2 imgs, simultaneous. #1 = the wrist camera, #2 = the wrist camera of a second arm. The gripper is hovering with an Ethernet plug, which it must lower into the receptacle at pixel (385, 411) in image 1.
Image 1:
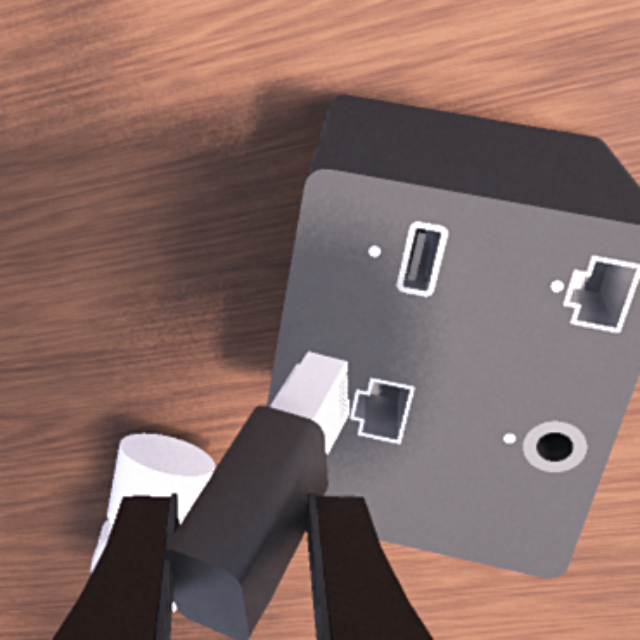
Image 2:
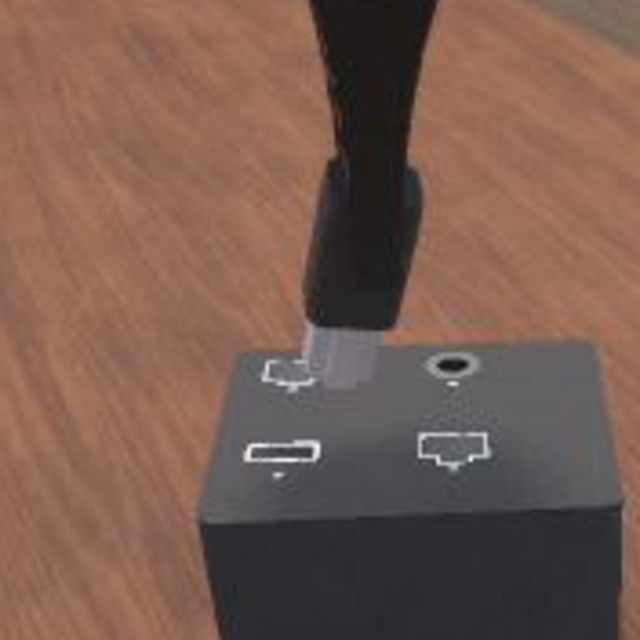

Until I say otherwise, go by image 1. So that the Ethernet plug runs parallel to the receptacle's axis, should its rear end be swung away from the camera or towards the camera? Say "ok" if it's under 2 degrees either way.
Towards

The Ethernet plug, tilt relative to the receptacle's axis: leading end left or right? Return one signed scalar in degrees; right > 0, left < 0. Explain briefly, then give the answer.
Leading end at (329, 382)
30 mm back along its center line: (248, 523)
If it were straight, that would be at (312, 502)
The difference has a component of 65.4 px left
At about 7.38 px/mm, that's 65.4 / 7.38 = 8.9 mm
Its rear end leans asin(8.9 / 30) = 17° that way, so its leading end points right
Answer: 17

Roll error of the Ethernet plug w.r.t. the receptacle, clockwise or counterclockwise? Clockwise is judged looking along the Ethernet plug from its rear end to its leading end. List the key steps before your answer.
Across its leading end, its midline runs from (304, 375) to (354, 389)
Matched to the receptacle, that would run from (304, 372) to (354, 392)
So it's rolled about 10° counterclockwise
Answer: Counterclockwise

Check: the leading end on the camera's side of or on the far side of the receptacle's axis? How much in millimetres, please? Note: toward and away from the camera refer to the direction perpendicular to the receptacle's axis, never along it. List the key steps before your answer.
Image 1: leading end at (329, 382), receptacle at (385, 411)
Image 2: leading end at (336, 367), receptacle at (453, 445)
Let g be the gap along the axis, d the offset away from image 1's camera, and s the offset to the right in image 1
s ≈ -10.4 mm
In image 1 it looks -4.1 mm out along the axis: 0.55 g + 0.83 d + 0.04 s = -4.1
In image 2 it looks 15.1 mm out along the axis: 0.85 g + 0.05 d + 0.53 s = 15.1
Solving: g = 25.5 mm, d = -21.3 mm
Answer: 21.3 mm to the camera's side
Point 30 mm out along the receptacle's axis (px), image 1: (383, 512)
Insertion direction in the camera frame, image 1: [0.18, -0.36, 0.91]
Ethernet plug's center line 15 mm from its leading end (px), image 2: (349, 307)
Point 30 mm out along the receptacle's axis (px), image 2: (445, 310)
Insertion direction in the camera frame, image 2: [-0.02, 0.82, 0.57]
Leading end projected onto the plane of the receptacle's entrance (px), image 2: (349, 485)
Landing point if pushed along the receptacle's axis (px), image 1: (339, 310)
